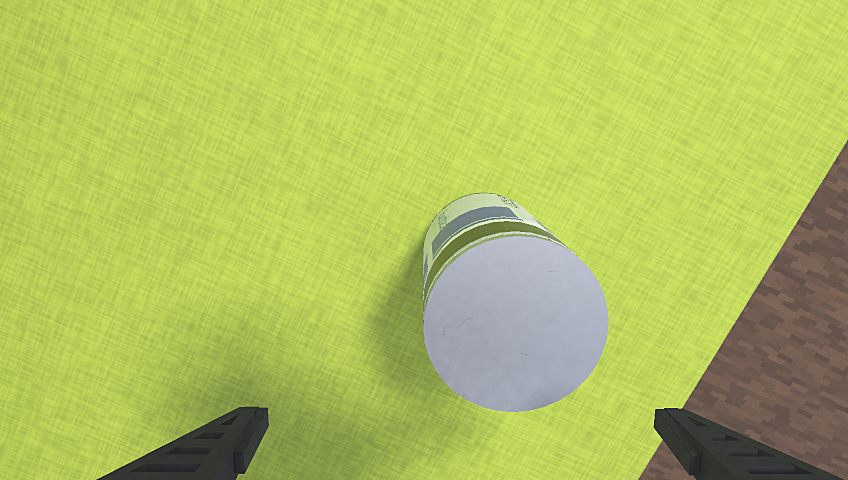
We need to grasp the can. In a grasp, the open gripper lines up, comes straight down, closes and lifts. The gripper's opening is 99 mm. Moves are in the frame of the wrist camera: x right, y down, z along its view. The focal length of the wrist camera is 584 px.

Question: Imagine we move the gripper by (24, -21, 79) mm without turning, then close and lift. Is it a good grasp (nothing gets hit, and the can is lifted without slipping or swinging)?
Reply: Yes.

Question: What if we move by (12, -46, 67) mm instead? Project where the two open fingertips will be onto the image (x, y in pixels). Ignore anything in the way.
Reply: (348, 239) and (614, 240)

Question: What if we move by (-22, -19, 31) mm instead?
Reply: (226, 326) and (544, 327)
